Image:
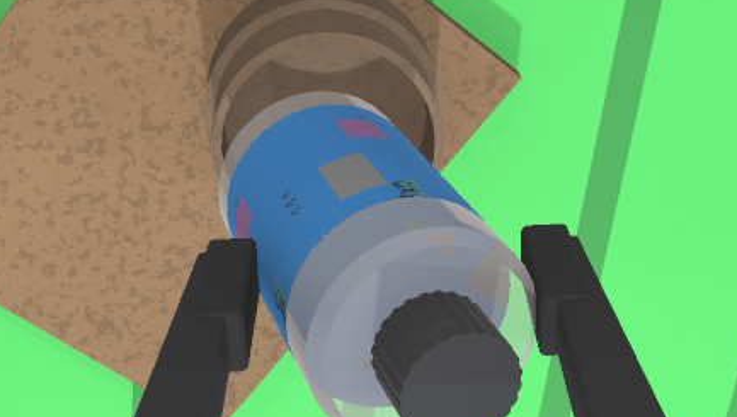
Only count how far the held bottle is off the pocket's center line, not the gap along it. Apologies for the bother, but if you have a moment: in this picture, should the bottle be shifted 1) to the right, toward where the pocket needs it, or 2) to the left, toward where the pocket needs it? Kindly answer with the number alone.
1
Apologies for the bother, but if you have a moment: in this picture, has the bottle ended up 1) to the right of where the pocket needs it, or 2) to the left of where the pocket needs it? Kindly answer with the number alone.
2
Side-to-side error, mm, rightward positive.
-4 mm
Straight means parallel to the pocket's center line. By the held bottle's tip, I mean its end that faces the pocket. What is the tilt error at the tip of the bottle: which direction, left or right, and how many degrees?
Left, 13.6°
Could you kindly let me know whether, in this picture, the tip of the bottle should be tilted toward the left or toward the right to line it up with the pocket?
The tip should be tilted toward the right.
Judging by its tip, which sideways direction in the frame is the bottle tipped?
Left
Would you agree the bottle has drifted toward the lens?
No
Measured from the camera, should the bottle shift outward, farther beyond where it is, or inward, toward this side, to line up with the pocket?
Inward
